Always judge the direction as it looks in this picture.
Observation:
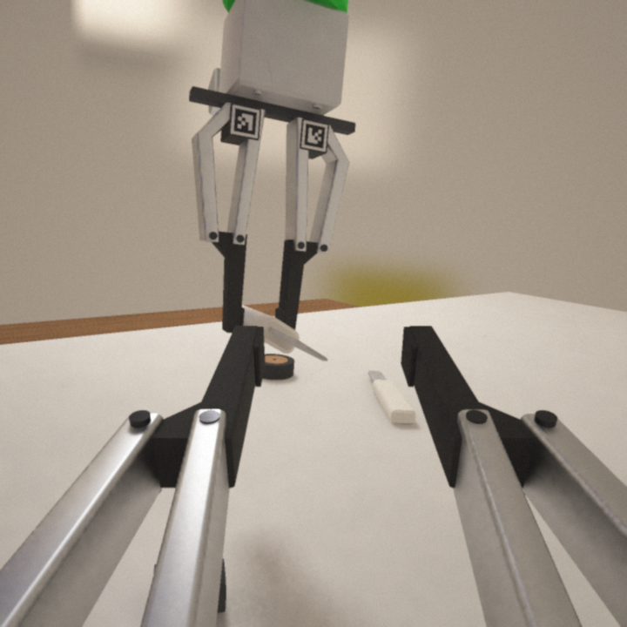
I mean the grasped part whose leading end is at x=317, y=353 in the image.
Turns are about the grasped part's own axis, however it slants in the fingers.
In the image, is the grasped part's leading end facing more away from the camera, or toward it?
Toward
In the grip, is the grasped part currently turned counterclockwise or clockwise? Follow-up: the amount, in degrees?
Clockwise, 28°
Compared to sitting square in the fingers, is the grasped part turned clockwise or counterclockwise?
Clockwise
